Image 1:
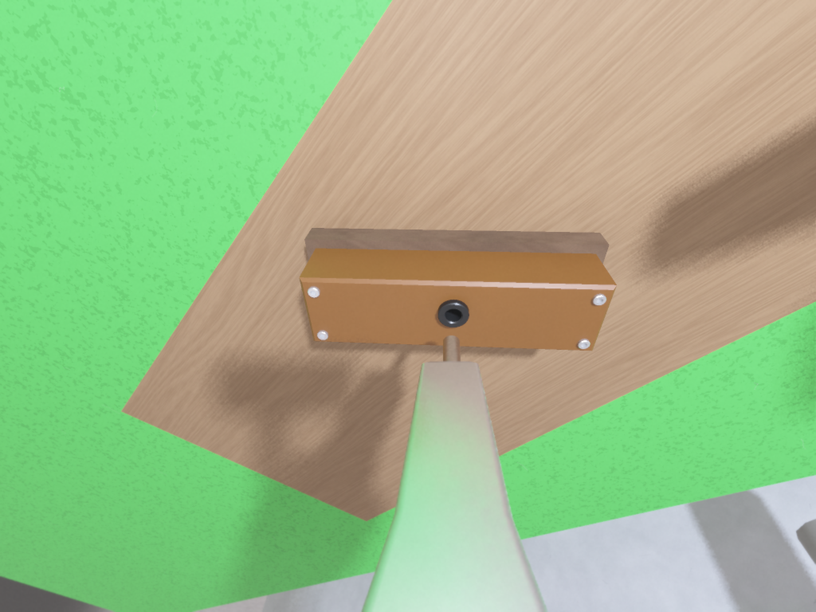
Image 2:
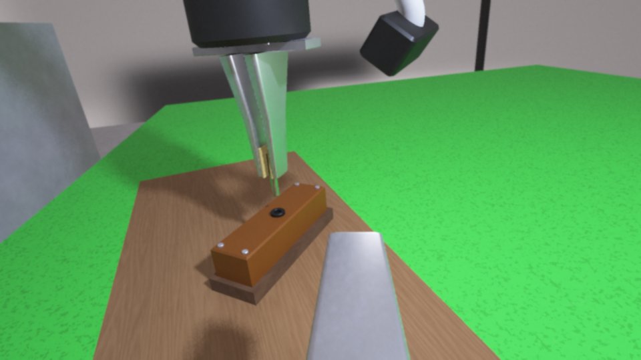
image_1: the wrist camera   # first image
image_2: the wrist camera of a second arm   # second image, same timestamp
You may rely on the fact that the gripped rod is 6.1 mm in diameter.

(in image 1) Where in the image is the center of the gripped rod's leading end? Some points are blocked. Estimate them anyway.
(451, 340)
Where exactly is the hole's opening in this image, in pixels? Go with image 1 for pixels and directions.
(453, 316)
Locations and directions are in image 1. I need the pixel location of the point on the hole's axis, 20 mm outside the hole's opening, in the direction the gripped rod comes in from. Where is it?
(454, 351)
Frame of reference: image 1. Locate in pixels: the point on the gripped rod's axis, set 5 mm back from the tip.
(451, 349)
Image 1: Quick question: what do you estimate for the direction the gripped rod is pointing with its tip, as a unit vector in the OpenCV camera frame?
[0.06, -0.59, 0.80]
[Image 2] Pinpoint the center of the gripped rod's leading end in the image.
(275, 195)
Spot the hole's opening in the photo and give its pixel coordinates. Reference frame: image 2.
(277, 211)
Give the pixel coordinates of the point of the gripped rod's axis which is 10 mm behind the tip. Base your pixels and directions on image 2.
(274, 184)
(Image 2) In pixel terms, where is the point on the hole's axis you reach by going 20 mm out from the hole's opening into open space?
(274, 189)
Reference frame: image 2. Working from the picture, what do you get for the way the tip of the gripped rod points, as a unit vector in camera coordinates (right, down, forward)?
[0.08, 0.91, 0.41]
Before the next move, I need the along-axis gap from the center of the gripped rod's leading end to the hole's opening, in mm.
14.1 mm
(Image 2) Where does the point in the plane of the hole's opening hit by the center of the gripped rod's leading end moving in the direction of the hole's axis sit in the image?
(278, 210)
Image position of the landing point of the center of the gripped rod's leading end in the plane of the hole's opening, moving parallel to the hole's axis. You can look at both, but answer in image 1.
(450, 316)
